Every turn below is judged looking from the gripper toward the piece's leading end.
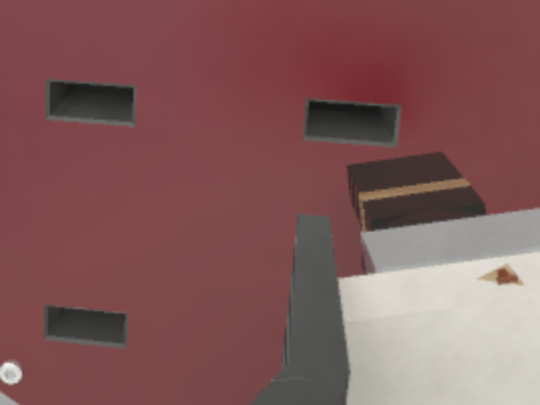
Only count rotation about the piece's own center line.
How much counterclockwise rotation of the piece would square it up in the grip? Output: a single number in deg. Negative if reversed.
-12.6

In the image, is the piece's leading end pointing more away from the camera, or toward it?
away

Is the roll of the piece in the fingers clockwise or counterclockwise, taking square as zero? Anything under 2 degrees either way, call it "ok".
counterclockwise
